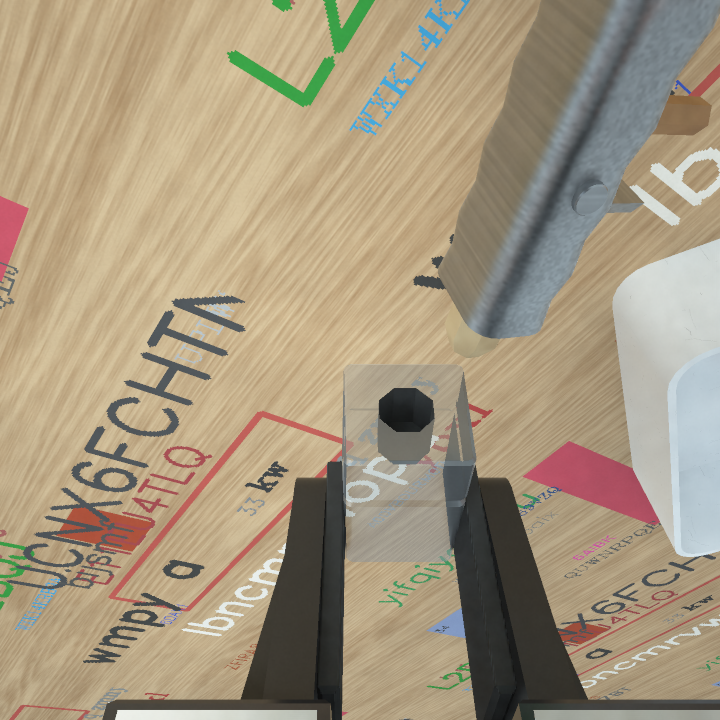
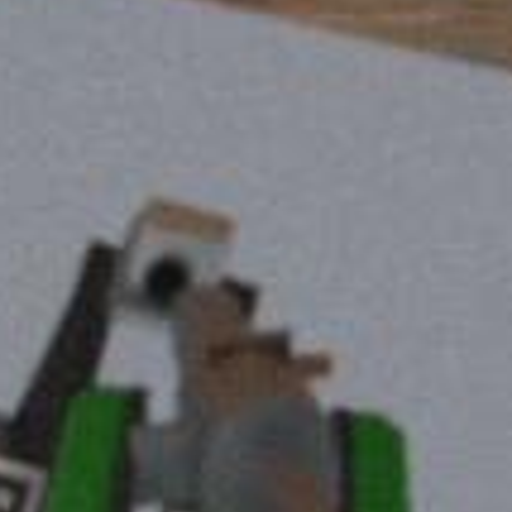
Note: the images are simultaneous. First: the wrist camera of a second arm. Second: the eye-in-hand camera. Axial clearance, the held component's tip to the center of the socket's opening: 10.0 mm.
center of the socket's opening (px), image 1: x=406, y=409
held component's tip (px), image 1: x=466, y=345
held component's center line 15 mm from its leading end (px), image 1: x=529, y=208
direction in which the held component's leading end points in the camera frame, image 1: [-0.19, 0.66, 0.73]
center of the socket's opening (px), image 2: x=166, y=283
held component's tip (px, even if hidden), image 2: x=197, y=313
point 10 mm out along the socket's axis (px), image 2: x=157, y=300
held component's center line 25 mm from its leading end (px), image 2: x=227, y=381
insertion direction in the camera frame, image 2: [0.04, -0.04, 1.00]
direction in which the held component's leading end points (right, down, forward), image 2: [-0.15, -0.07, 0.99]
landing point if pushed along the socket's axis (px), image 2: x=203, y=295
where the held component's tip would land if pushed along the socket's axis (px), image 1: x=453, y=410
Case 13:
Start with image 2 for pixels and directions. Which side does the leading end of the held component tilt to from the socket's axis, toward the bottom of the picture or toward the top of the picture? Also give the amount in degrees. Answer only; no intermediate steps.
up, 2 degrees
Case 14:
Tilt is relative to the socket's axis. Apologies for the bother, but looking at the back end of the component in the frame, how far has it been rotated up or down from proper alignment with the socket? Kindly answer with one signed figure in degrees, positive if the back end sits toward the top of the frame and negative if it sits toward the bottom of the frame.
-2°
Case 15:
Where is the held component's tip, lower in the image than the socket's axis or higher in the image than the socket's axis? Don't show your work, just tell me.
lower
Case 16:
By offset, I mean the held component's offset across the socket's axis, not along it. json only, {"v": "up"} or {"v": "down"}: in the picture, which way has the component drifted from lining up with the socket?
{"v": "down"}
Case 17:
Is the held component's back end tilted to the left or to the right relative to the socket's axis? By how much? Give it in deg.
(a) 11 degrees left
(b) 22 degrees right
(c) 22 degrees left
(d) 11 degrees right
d
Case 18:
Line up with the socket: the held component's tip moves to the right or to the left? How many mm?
left, 4.7 mm
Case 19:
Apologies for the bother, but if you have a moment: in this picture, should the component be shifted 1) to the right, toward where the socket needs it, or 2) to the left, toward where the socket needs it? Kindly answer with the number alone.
2
